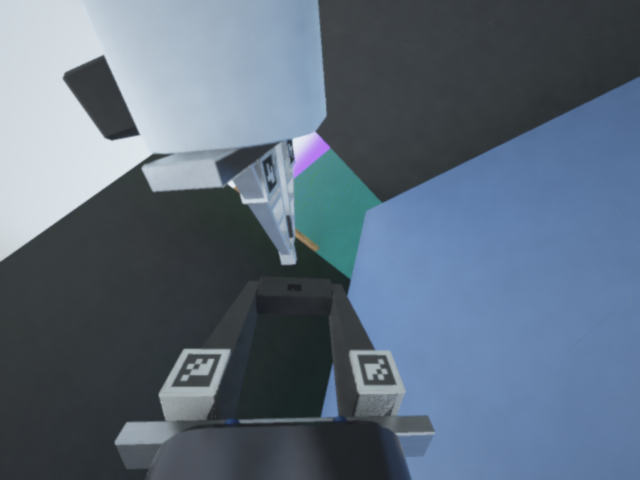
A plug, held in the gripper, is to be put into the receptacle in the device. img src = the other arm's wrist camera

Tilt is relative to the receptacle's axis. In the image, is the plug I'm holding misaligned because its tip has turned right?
Yes

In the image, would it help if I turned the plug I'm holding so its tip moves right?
No

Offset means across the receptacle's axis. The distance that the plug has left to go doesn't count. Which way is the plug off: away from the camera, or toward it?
away

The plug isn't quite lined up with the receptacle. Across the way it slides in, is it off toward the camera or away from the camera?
away

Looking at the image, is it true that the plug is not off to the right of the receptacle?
Yes

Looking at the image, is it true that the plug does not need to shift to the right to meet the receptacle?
No

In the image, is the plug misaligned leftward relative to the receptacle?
Yes
